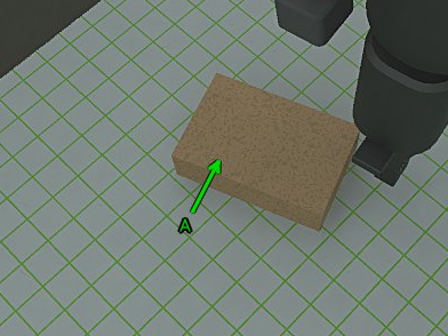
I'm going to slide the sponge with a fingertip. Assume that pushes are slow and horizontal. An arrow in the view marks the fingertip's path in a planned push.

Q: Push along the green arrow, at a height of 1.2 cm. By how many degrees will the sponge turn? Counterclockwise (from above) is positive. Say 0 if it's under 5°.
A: -17

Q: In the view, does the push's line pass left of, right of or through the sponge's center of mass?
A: Left of it

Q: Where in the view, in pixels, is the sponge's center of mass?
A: (267, 150)

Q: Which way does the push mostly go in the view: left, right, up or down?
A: up

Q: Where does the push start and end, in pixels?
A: From (192, 211) to (218, 162)
